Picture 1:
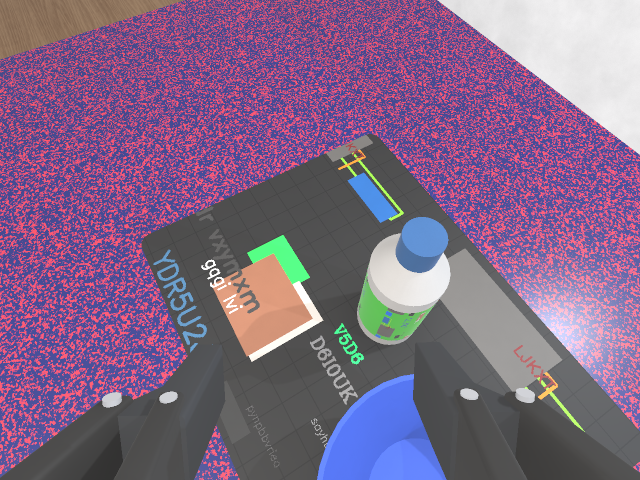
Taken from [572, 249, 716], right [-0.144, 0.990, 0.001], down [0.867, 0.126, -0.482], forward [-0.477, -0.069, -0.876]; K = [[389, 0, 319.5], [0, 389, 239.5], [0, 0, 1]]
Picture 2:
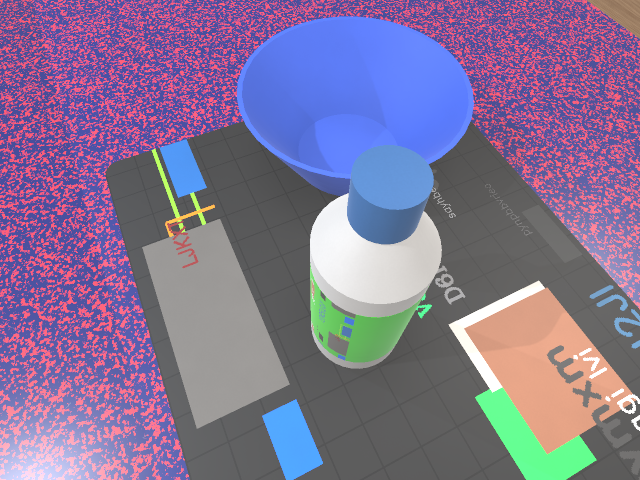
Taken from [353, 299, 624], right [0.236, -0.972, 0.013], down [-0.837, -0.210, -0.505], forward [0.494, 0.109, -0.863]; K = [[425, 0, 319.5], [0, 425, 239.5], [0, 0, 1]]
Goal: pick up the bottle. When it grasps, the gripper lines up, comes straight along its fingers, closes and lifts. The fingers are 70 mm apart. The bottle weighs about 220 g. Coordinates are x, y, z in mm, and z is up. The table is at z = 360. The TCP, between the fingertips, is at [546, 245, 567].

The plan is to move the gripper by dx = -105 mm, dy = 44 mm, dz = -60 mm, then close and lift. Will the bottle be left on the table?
No

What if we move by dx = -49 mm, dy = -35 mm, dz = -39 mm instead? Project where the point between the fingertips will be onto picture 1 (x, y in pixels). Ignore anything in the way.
[266, 279]

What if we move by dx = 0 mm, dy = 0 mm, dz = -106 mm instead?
[319, 404]
